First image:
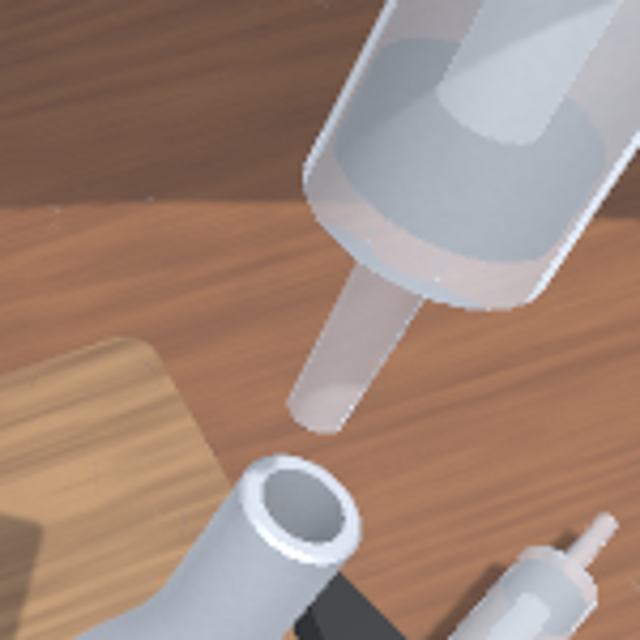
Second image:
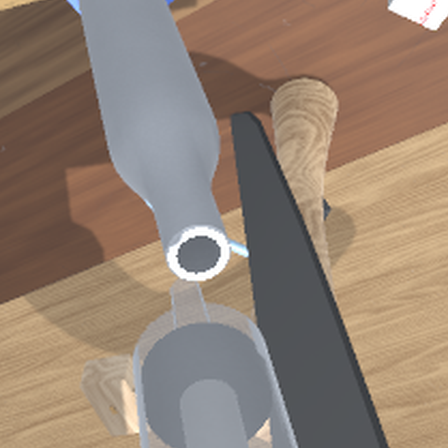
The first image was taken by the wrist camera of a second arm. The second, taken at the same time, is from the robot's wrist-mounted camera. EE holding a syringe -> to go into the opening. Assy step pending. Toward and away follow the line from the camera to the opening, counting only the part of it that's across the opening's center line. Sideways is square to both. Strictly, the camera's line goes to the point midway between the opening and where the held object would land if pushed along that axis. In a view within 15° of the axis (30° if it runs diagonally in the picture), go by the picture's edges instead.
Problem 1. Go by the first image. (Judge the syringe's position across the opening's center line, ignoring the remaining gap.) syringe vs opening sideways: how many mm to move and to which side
3.4 mm, right

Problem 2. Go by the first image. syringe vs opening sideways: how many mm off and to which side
3.4 mm, left

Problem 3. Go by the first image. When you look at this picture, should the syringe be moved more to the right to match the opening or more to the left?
right

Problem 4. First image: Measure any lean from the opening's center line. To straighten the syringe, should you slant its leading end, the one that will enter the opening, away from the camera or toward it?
away

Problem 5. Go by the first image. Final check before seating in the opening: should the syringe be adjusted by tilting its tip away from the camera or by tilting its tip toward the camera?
It should be adjusted by tilting its tip 3.2° away from the camera.

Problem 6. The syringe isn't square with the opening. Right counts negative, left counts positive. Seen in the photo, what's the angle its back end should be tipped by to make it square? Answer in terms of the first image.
-4.7°

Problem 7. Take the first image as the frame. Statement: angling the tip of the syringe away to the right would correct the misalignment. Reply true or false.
false
